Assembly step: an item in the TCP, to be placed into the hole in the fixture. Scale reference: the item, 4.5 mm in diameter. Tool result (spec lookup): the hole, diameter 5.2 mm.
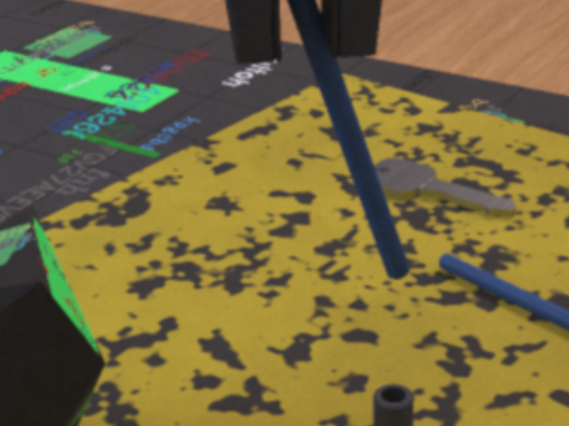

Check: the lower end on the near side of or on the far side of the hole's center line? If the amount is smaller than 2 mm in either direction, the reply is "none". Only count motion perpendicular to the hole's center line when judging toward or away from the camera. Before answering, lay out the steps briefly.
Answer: Lower end at (399,274), hole at (393,394)
Gap along the axis ≈ 27.8 mm
Pushed straight in, it lands at (397,394)
Its miss has a component of 0.5 px to the far side
Scale that way ≈ 3.06 px/mm
Offset = 0.5 / 3.06 = 0.2 mm
Final answer: none
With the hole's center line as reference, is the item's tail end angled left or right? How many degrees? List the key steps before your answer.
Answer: Lower end at (399,274)
50 mm back along its center line: (314,35)
If it were straight, that would be at (405,14)
The difference has a component of 90.4 px left
At about 6.09 px/mm, that's 90.4 / 6.09 = 14.8 mm
Its tail end leans asin(14.8 / 50) = 17° that way, so its lower end points right
Final answer: 17° left
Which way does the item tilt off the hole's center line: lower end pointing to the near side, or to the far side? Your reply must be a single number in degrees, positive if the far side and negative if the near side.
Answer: 4
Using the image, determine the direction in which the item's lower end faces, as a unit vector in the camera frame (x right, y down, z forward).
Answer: [0.32, 0.79, 0.53]
